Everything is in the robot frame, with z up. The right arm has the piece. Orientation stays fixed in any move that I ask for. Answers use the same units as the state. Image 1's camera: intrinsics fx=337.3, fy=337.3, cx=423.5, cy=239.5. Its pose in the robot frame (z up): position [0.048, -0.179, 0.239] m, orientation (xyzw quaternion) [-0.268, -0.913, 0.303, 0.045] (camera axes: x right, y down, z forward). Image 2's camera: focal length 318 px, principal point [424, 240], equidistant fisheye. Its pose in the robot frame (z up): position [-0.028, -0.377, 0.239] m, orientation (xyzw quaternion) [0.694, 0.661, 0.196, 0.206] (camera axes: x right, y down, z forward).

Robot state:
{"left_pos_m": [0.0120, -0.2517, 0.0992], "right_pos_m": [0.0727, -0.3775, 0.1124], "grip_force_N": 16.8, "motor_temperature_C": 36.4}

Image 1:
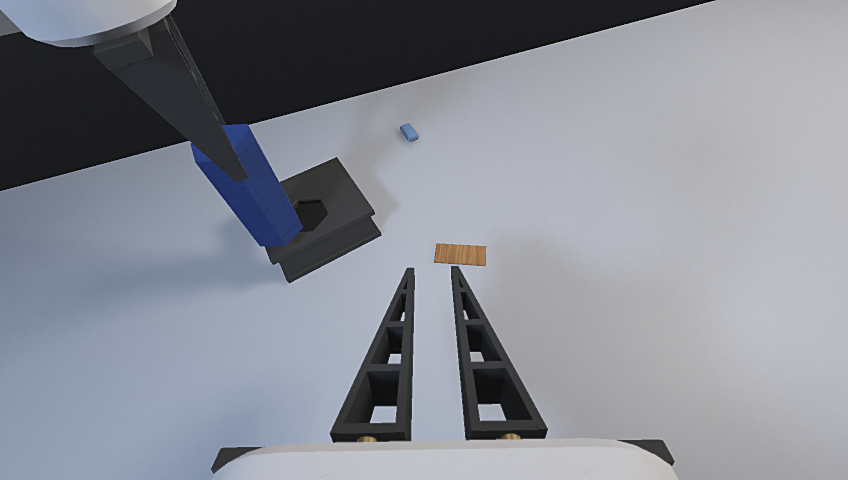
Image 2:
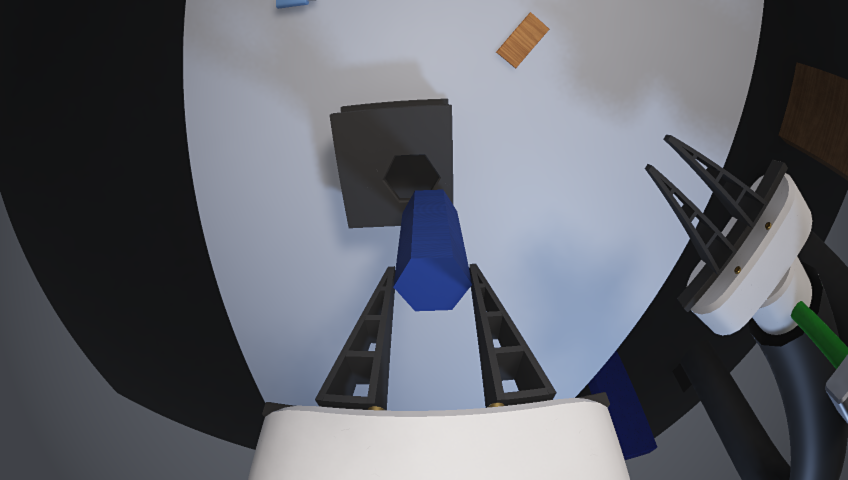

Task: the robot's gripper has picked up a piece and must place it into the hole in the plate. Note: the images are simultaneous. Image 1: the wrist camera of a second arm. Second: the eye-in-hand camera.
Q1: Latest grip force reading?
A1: 16.8 N
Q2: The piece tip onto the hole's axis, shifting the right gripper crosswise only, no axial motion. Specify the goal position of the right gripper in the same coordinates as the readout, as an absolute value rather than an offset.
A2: [0.0517, -0.3891, 0.1124]
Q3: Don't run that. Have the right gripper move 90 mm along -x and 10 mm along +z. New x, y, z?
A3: [-0.0173, -0.3775, 0.1224]
